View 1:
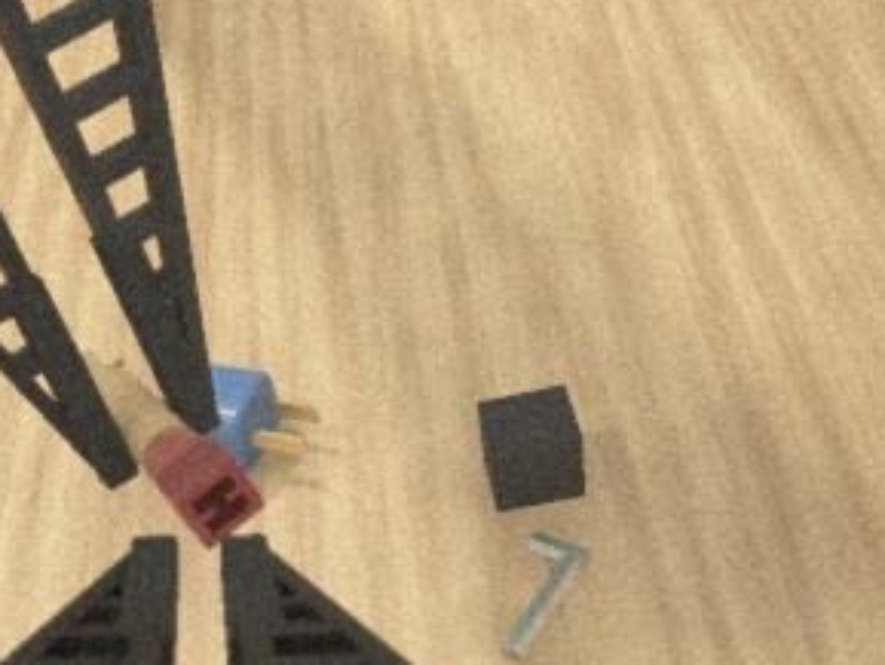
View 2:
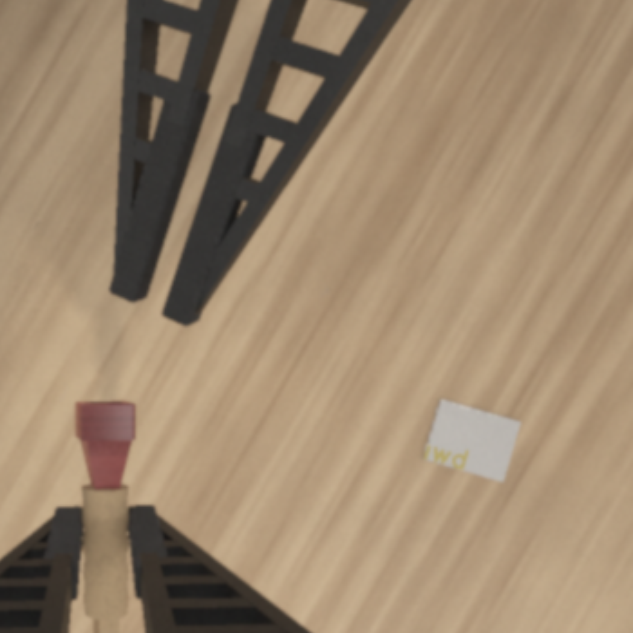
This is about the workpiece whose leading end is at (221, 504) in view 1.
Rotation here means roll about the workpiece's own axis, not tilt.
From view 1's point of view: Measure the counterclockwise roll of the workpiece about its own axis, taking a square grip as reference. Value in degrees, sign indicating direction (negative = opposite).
9
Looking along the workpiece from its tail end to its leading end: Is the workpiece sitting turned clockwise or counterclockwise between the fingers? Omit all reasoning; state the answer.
clockwise
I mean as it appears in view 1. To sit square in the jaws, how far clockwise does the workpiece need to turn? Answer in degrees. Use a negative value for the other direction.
9
